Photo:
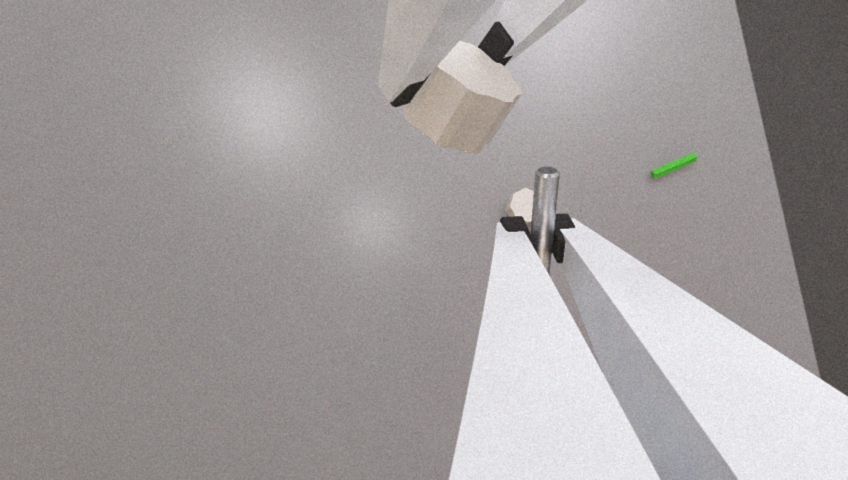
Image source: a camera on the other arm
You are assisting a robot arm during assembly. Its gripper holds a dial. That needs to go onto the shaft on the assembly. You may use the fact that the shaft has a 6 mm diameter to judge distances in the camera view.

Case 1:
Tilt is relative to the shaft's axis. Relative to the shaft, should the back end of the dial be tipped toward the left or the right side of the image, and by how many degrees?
Toward the left side, 29 degrees
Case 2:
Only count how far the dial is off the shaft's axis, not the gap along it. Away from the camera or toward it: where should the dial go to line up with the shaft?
Toward it
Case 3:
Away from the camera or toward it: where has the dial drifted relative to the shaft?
Away from it
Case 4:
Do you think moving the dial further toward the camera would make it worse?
No
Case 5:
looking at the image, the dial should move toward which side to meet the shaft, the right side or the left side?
the right side
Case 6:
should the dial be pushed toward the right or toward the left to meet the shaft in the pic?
toward the right
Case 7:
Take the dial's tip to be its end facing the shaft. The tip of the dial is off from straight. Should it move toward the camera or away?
toward
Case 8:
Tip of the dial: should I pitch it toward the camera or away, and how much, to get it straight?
Toward, 8°
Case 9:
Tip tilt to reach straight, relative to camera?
8° toward the camera.
